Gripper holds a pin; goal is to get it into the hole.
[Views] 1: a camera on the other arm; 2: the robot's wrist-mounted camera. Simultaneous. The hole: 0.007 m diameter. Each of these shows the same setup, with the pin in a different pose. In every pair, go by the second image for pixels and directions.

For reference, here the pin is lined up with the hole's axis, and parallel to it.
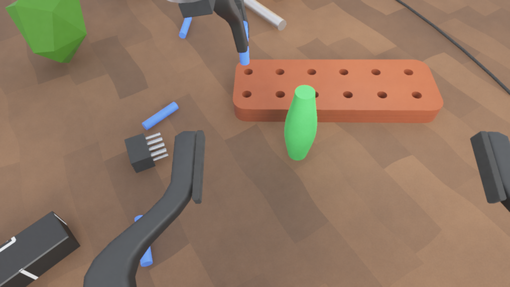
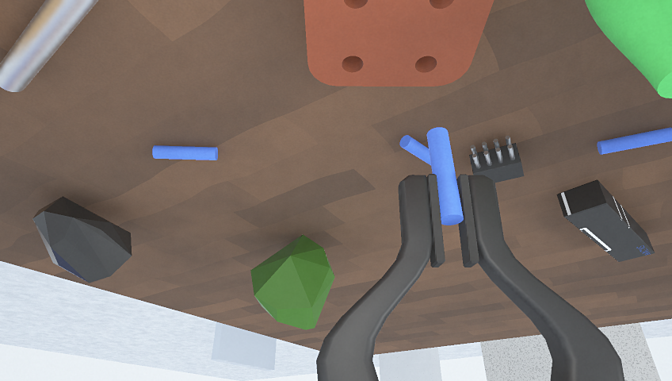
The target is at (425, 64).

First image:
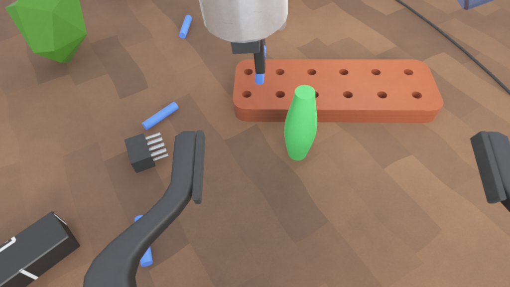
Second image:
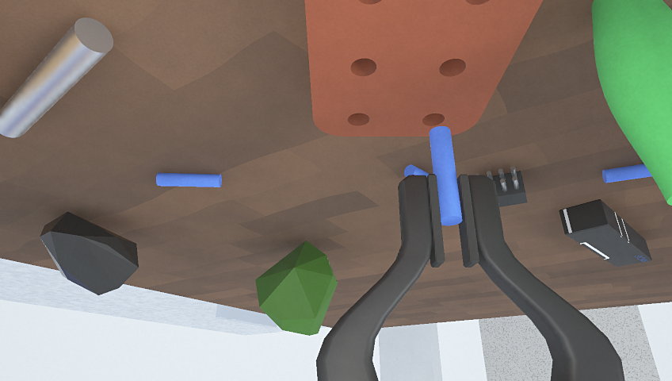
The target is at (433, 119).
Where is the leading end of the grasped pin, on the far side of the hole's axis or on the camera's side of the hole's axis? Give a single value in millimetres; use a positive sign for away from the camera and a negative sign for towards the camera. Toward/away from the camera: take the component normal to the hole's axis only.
-9.2

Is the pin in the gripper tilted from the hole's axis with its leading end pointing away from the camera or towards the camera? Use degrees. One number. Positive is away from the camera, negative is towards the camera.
3

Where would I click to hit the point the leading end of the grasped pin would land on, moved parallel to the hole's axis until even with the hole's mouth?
(435, 101)

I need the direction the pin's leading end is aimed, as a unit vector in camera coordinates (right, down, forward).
[0.02, -0.88, 0.48]

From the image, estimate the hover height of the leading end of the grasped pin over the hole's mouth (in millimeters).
10.9 mm
